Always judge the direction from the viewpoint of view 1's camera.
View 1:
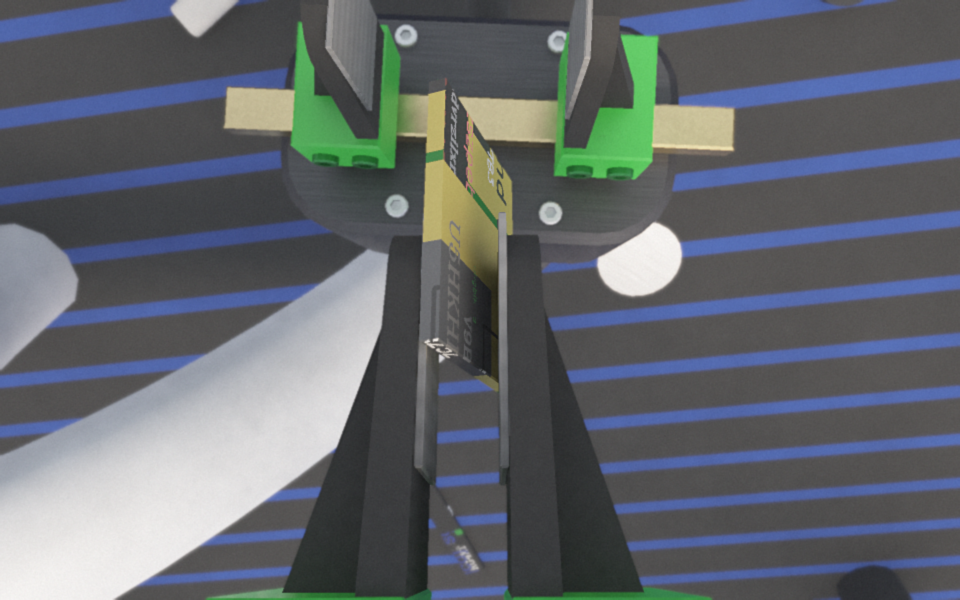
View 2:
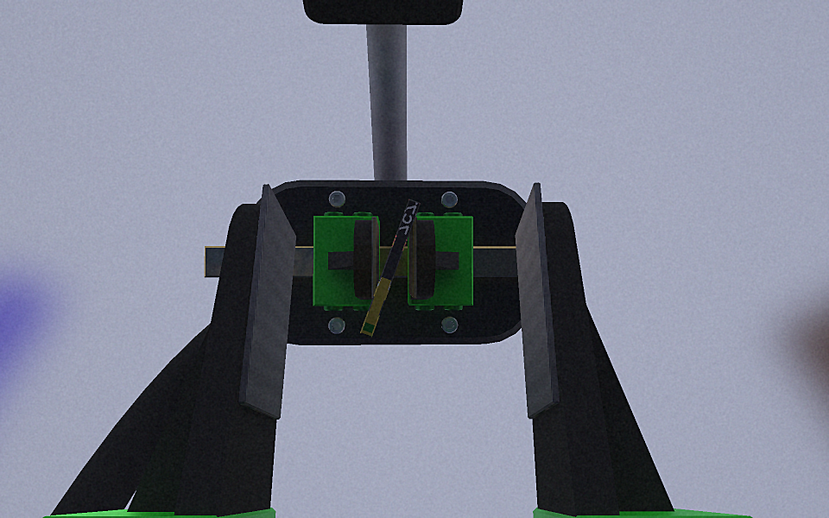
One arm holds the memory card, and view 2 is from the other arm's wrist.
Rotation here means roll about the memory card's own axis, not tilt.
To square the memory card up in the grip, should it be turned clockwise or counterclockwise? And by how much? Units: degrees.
20° clockwise
